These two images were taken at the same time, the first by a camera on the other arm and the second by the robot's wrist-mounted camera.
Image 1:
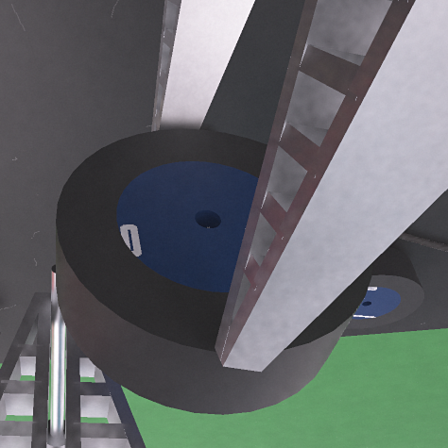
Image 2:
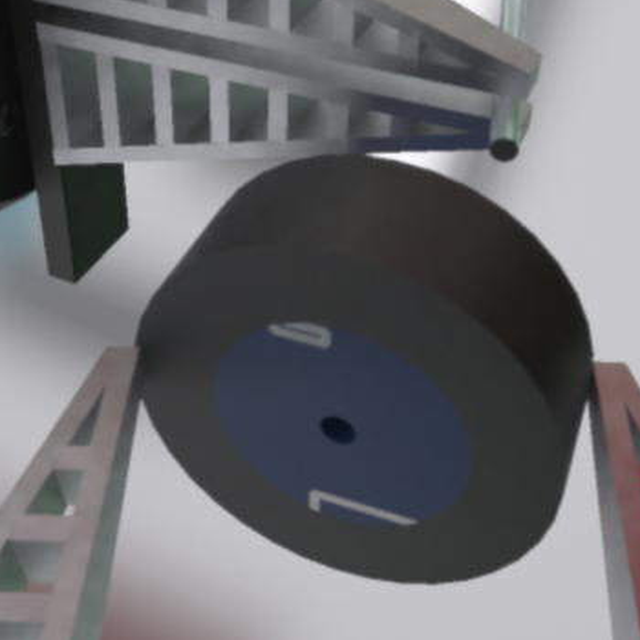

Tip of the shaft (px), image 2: (504, 150)

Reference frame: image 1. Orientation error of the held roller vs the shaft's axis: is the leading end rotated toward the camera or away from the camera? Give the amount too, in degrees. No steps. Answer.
Away, 11°

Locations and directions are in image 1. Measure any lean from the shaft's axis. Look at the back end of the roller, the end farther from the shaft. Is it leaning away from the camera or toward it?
Toward it
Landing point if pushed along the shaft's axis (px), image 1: (187, 306)
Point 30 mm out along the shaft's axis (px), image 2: (492, 329)

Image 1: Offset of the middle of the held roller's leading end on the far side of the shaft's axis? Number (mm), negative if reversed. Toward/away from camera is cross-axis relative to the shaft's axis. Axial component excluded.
-7

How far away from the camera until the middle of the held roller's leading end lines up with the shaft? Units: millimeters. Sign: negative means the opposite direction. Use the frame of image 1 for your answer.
+7
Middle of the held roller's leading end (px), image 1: (190, 286)
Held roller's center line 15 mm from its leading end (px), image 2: (348, 408)
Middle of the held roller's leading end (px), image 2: (389, 324)
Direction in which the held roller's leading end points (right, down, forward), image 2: [0.33, -0.53, 0.78]
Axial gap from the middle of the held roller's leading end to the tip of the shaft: 5 mm

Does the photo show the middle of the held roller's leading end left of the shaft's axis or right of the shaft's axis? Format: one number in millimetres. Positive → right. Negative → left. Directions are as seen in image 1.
+26
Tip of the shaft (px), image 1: (59, 268)
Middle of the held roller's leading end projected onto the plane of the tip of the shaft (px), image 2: (393, 297)
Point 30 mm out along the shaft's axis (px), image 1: (61, 142)
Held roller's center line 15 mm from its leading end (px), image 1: (204, 233)

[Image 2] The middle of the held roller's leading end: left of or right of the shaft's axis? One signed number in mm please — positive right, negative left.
-11

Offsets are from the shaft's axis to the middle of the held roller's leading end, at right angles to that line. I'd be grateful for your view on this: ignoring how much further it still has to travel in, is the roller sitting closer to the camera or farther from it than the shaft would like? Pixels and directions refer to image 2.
farther

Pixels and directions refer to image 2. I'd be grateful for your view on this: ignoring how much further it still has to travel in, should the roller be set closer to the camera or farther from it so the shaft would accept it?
closer
